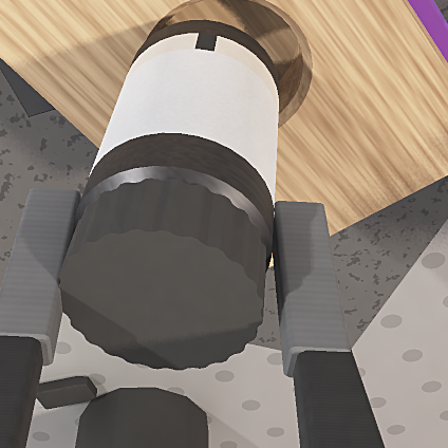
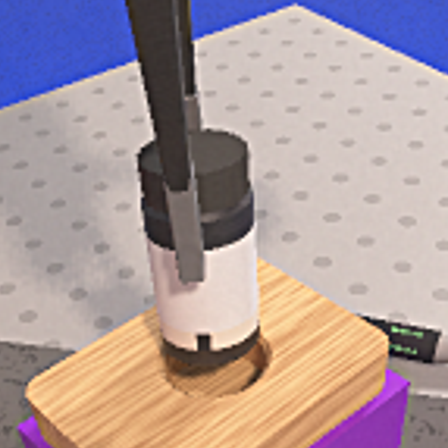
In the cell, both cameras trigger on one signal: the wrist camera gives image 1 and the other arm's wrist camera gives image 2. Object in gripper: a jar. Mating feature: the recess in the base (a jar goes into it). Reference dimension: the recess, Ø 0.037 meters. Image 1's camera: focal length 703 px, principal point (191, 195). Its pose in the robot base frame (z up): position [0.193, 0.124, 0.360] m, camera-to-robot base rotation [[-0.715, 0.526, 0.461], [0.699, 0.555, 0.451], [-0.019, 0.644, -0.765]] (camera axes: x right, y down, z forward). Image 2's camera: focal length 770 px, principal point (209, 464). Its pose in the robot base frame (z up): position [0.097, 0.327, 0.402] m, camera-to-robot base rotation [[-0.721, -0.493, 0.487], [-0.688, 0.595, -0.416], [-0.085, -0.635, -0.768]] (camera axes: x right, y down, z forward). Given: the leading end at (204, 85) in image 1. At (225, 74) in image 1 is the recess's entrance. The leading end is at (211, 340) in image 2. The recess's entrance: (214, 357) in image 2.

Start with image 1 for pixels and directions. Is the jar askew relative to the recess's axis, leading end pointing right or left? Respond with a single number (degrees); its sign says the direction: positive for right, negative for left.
6

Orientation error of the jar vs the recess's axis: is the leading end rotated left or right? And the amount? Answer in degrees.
right, 6°

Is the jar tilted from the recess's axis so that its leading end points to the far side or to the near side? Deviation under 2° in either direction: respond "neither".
neither

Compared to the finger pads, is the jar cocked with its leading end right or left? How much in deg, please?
right, 6°
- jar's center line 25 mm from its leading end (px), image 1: (191, 148)
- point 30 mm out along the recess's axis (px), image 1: (228, 150)
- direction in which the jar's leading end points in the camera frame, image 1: [0.12, -0.64, 0.76]
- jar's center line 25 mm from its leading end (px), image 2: (205, 278)
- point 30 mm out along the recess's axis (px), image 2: (207, 289)
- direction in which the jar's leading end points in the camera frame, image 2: [0.08, 0.71, 0.70]
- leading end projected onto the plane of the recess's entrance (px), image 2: (212, 347)
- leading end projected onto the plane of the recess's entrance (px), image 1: (204, 77)

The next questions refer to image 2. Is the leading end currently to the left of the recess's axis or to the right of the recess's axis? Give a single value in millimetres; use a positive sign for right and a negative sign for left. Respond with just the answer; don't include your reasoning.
-1

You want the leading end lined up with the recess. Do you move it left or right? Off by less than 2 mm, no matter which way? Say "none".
none
